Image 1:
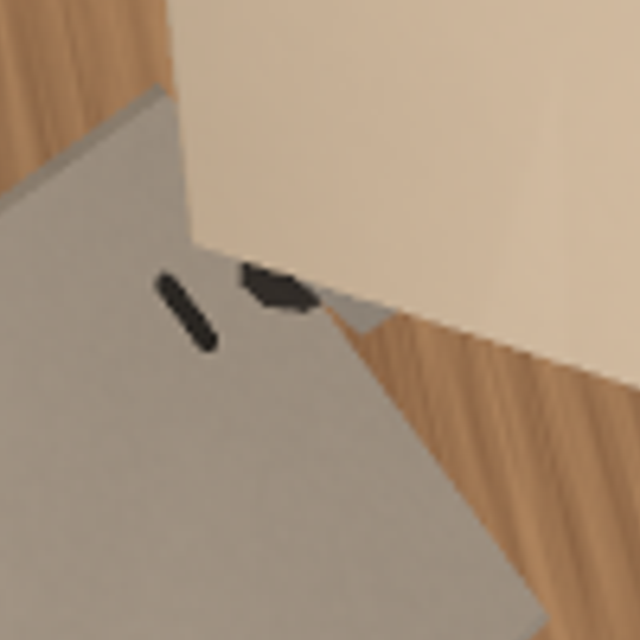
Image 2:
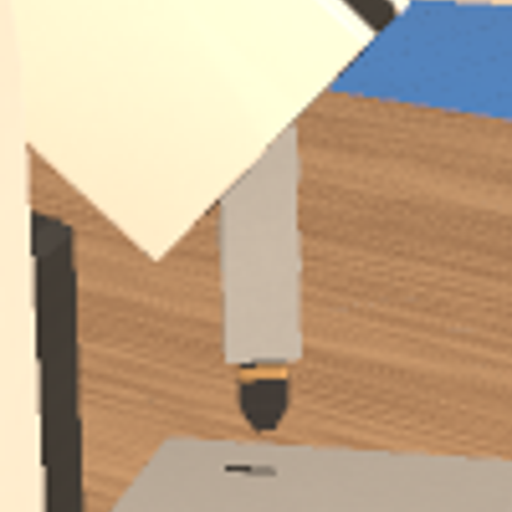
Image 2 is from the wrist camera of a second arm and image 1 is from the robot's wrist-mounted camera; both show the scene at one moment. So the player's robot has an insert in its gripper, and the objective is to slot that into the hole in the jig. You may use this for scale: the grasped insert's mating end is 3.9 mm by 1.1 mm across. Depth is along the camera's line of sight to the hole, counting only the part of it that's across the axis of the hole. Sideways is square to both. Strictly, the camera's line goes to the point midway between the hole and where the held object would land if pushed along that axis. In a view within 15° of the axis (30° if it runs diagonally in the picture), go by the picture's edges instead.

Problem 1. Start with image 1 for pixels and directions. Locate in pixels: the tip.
(255,291)
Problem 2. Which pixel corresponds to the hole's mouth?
(187,312)
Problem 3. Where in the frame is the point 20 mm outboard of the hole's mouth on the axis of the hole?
(478,127)
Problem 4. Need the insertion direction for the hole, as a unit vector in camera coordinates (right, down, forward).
[-0.65, 0.37, 0.67]
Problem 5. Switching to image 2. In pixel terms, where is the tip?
(264,429)
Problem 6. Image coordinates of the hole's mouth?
(250,469)
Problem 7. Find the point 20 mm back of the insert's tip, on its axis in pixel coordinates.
(257,199)
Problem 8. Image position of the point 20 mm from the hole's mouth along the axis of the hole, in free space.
(251,222)
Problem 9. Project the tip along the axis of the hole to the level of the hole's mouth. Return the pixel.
(264,466)
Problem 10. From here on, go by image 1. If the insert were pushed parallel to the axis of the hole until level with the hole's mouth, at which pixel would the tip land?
(214,317)
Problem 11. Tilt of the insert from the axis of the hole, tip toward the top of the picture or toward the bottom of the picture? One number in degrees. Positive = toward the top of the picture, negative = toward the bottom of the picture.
2
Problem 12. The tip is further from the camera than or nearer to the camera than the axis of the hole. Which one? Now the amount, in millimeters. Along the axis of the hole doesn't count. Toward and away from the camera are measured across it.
further, 1 mm
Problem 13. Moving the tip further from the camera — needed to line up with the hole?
no
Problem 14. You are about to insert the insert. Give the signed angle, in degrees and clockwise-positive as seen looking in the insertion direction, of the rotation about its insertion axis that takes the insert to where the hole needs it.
+15°
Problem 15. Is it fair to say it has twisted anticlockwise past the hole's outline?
Yes
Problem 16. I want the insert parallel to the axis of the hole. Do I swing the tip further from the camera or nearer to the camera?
nearer
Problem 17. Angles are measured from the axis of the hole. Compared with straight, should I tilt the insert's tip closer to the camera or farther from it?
Closer to the camera.
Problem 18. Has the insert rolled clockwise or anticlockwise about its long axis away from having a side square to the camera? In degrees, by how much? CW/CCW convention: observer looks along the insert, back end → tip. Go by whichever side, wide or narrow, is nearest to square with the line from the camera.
anticlockwise, 23°
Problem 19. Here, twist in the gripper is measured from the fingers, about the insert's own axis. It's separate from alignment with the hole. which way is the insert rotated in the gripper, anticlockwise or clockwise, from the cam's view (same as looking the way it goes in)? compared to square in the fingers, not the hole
anticlockwise
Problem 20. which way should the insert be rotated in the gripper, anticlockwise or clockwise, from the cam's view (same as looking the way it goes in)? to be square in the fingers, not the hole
clockwise
